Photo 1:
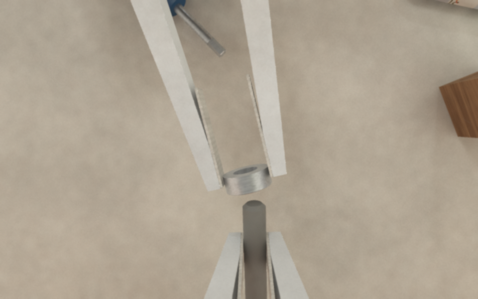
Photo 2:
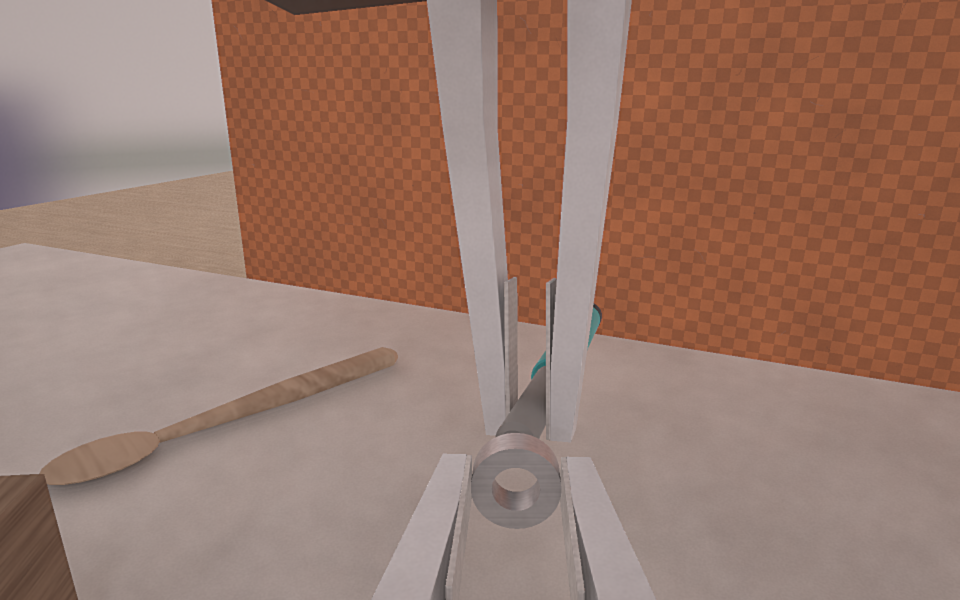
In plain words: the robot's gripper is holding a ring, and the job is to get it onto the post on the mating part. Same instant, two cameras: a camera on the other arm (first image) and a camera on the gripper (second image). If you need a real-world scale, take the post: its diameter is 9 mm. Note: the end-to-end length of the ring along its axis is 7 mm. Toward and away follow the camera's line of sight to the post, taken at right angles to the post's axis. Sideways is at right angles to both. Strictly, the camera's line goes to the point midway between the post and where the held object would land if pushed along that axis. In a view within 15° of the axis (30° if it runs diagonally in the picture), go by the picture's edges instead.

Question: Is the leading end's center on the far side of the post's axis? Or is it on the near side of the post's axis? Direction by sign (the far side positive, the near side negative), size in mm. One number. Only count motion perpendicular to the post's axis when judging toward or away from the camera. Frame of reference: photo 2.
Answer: 2.8
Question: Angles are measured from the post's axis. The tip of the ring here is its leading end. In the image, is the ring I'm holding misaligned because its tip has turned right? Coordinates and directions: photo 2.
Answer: No
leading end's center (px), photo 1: (249, 187)
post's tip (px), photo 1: (254, 203)
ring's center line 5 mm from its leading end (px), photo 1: (246, 175)
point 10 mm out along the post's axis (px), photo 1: (253, 178)
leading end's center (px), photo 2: (516, 471)
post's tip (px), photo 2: (513, 443)
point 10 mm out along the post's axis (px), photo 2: (502, 462)
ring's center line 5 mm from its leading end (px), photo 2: (516, 484)
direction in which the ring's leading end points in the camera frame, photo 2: [0.05, -0.26, 0.96]
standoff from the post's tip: 4.9 mm
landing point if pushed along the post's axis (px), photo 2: (521, 461)
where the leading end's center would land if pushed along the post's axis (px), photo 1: (249, 199)
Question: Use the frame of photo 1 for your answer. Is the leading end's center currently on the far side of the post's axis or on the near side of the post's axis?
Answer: far side
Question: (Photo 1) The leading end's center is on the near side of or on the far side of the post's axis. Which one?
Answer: far side
